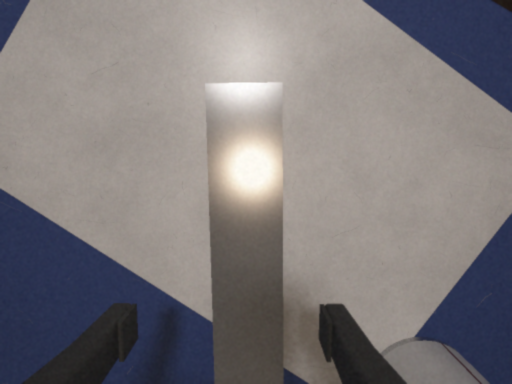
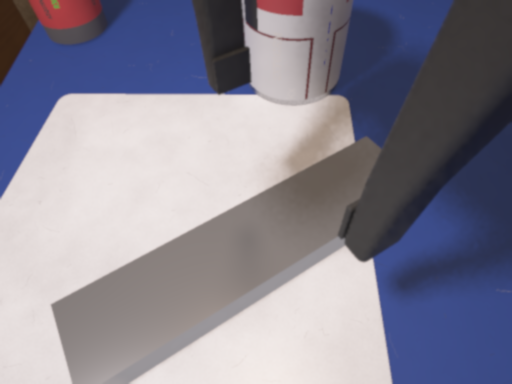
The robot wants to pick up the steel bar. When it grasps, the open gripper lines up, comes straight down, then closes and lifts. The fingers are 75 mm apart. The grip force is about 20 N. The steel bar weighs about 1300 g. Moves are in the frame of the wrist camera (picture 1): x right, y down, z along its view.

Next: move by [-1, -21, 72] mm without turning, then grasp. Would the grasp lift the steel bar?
Yes.

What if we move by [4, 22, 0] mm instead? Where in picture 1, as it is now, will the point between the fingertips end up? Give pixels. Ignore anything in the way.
[239, 372]

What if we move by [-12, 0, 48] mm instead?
[215, 287]

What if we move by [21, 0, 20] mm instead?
[276, 304]

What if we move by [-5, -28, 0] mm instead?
[215, 253]

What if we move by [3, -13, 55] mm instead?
[241, 261]
